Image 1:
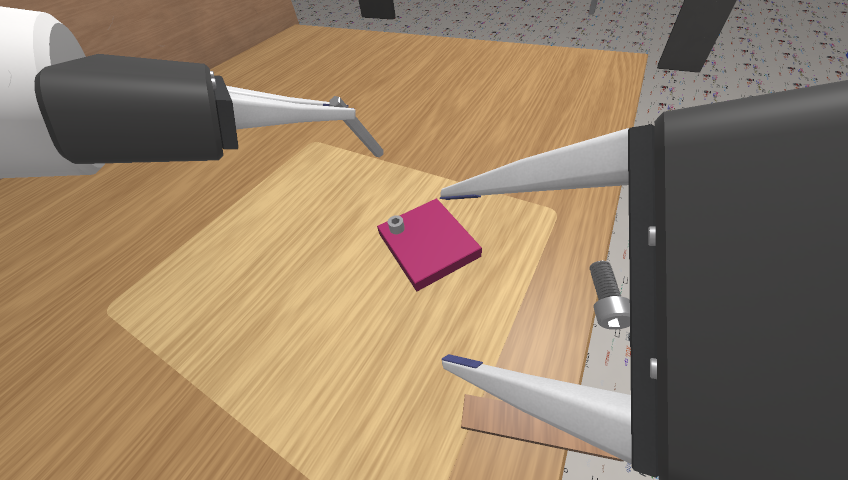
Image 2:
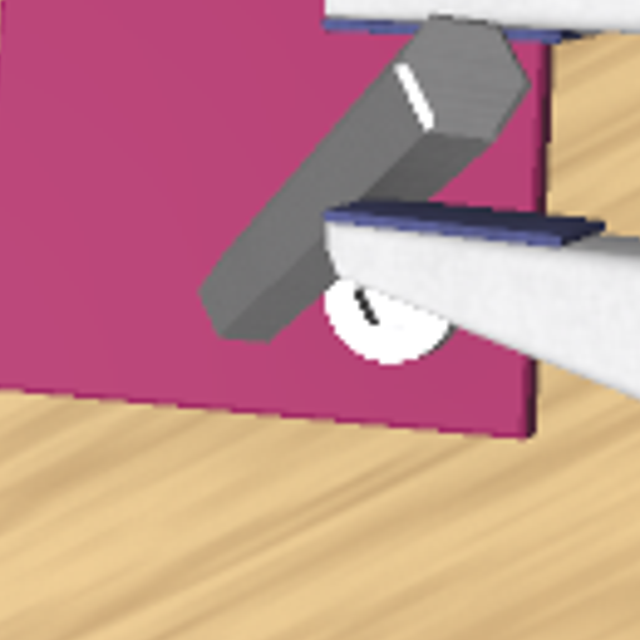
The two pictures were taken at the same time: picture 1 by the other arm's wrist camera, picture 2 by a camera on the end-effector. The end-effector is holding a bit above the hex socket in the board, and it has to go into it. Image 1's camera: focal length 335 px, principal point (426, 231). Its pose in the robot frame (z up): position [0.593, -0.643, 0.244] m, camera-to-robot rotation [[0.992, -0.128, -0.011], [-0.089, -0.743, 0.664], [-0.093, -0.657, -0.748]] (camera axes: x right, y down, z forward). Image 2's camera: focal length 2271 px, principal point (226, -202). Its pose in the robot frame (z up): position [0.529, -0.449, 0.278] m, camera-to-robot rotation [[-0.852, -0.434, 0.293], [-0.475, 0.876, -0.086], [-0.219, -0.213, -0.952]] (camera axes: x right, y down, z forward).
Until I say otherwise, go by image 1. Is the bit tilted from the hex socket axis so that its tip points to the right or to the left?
Right

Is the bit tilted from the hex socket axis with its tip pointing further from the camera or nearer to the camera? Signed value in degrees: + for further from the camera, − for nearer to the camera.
20

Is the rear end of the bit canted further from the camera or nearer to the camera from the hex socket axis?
Nearer
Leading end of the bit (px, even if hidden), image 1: (379, 153)
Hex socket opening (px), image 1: (395, 221)
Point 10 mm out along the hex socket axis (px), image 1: (393, 213)
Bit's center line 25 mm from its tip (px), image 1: (363, 135)
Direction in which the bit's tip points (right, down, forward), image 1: [0.30, 0.29, 0.91]
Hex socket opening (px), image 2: (389, 295)
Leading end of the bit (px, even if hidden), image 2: (244, 298)
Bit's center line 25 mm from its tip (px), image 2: (316, 225)
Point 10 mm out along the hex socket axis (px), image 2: (375, 294)
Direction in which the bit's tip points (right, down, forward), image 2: [-0.19, 0.40, 0.90]
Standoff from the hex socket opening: 74 mm
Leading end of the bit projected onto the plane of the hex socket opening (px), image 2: (386, 300)
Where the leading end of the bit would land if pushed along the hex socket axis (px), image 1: (395, 220)

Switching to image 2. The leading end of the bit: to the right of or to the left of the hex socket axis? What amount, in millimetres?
0 mm
